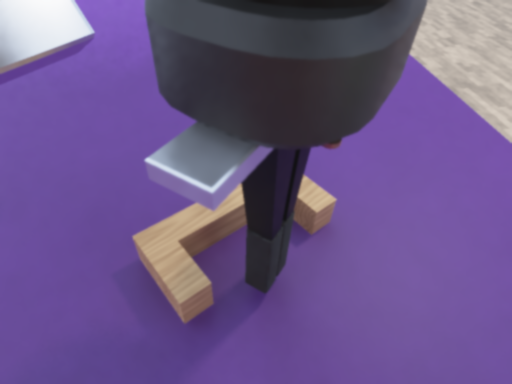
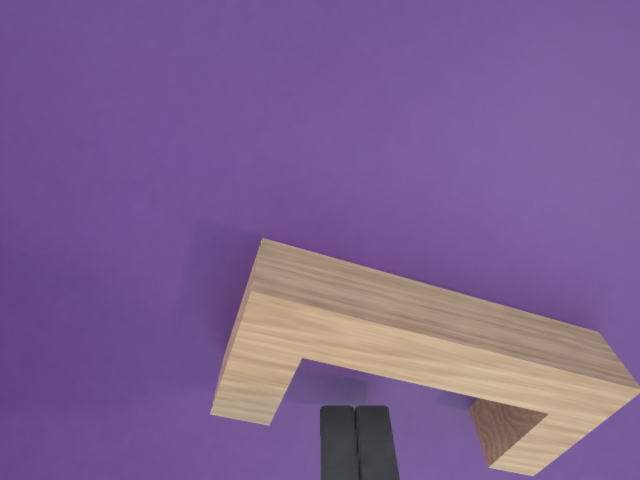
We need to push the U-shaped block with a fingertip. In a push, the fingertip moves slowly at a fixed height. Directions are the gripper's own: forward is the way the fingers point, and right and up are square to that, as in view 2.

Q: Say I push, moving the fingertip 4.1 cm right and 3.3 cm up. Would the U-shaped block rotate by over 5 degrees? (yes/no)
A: yes
